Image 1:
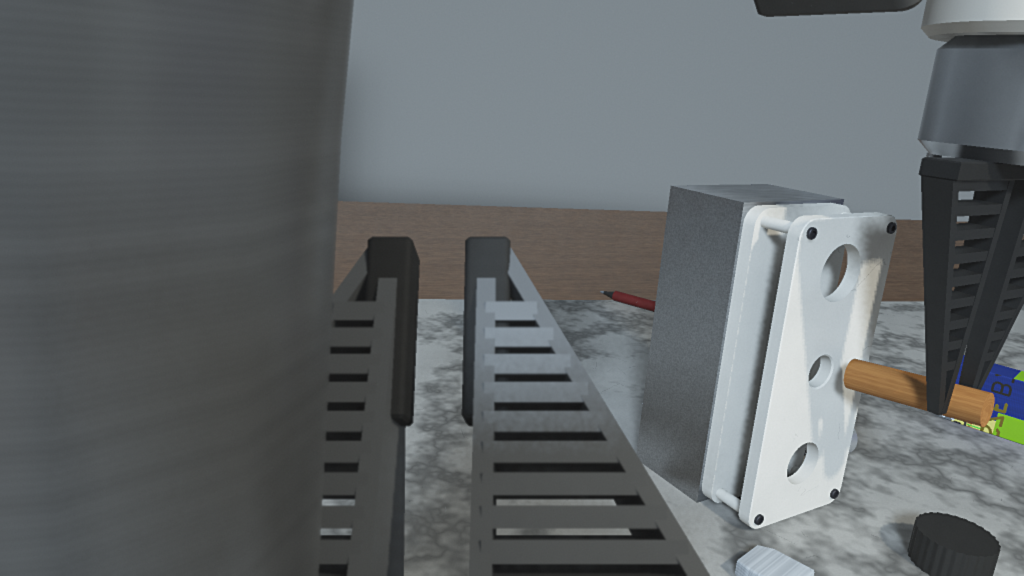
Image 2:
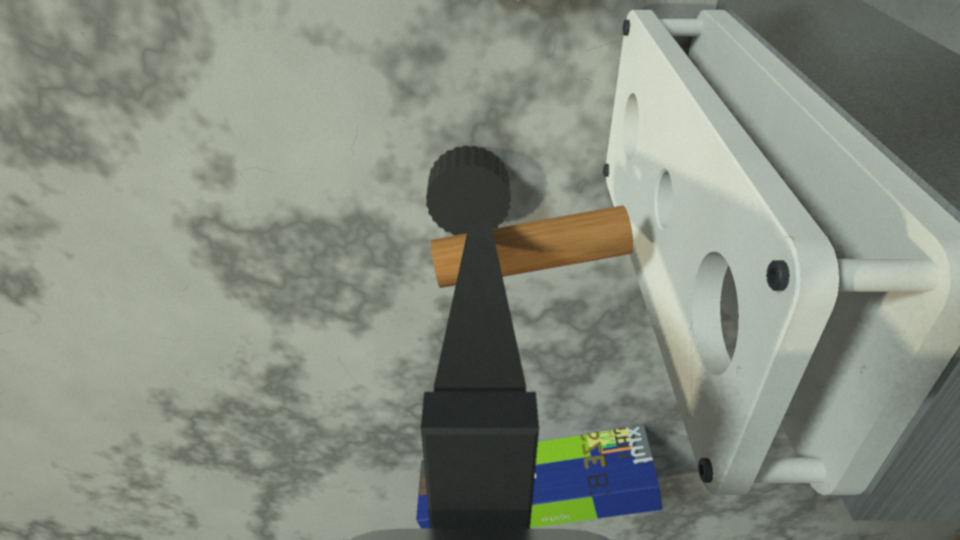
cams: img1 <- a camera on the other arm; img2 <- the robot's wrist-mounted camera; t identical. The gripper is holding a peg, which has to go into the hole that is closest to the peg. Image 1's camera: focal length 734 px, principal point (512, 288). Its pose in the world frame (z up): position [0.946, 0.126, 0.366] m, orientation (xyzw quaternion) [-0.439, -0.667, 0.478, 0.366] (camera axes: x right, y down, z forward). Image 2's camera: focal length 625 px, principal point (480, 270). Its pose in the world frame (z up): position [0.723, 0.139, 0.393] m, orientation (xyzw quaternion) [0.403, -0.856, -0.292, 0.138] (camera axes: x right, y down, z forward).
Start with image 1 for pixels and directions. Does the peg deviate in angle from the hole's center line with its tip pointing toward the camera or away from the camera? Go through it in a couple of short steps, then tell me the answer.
If it were straight, the peg would be seen about 60° from end-on
It's seen about 67° from end-on
Its rear end leans 67 - 60 = 7° away from the camera, so its tip points toward the camera
So: Toward
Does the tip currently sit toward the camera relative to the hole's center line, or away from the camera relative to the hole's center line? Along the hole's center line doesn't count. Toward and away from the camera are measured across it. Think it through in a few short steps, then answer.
Image 1: tip at (851, 373), hole at (821, 372)
Image 2: tip at (626, 229), hole at (663, 199)
Let g be the gap along the axis, d the offset away from image 1's camera, and s the offset downward in image 1
s ≈ -4.4 mm
In image 1 it looks 10.8 mm out along the axis: 0.85 g + 0.53 d = 10.8
In image 2 it looks 7.7 mm across the axis (down is positive): 0.6 d - 0.8 s = 7.7
Solving: g = 8.4 mm, d = 7.0 mm
So: Away
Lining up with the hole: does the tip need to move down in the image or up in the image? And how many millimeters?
4.4 mm down
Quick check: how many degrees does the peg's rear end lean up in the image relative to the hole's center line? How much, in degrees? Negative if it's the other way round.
8
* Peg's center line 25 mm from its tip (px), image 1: (914, 390)
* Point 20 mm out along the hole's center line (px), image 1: (863, 390)
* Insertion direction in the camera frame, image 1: [-0.50, -0.27, 0.82]
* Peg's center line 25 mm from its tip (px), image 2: (531, 246)
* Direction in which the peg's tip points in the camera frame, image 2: [0.98, -0.18, -0.03]
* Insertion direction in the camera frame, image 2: [1.00, 0.00, 0.00]
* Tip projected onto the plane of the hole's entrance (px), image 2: (658, 229)
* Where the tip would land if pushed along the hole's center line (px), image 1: (834, 366)
